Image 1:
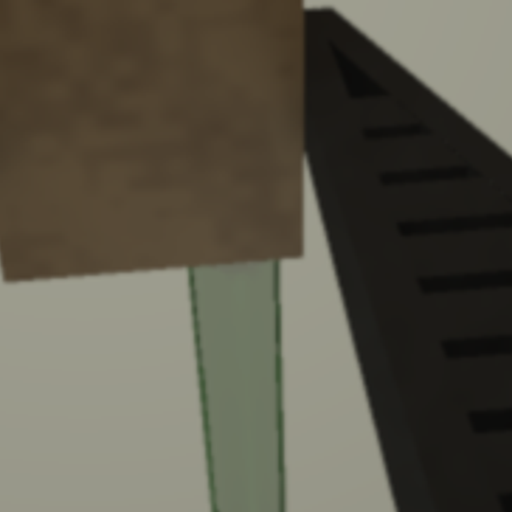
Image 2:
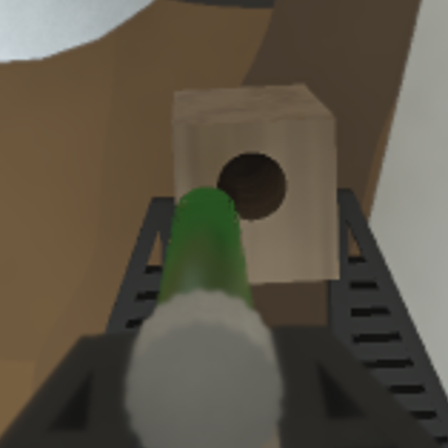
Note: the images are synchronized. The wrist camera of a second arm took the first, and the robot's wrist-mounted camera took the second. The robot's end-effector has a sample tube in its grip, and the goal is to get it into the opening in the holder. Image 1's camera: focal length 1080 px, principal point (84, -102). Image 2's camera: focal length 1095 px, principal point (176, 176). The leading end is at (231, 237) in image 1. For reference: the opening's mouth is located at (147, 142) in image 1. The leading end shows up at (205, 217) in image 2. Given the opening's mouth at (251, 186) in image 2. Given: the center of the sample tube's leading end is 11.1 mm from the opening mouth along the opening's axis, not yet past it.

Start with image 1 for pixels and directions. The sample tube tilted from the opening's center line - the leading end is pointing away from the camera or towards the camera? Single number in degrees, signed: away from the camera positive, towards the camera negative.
-3.7

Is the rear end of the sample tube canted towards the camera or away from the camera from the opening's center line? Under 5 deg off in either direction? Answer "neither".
neither

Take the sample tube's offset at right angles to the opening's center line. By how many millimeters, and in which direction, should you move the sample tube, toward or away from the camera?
1.2 mm away from the camera

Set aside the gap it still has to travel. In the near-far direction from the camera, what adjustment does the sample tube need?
Move it farther from the camera.

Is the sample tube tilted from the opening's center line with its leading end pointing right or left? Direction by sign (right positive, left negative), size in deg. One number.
-0.8

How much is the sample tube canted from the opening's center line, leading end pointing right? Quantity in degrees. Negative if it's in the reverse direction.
-0.8

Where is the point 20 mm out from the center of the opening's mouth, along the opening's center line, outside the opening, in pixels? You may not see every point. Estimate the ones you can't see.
(161, 296)

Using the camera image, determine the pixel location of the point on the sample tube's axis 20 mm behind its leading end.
(239, 367)

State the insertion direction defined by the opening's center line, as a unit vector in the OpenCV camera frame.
[-0.10, -0.87, -0.48]

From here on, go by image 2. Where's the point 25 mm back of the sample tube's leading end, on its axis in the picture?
(205, 255)

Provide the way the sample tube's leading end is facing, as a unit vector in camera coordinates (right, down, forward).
[0.03, -0.13, 0.99]

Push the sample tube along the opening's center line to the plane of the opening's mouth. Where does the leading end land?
(204, 199)

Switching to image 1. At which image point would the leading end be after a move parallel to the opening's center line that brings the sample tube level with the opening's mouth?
(227, 147)
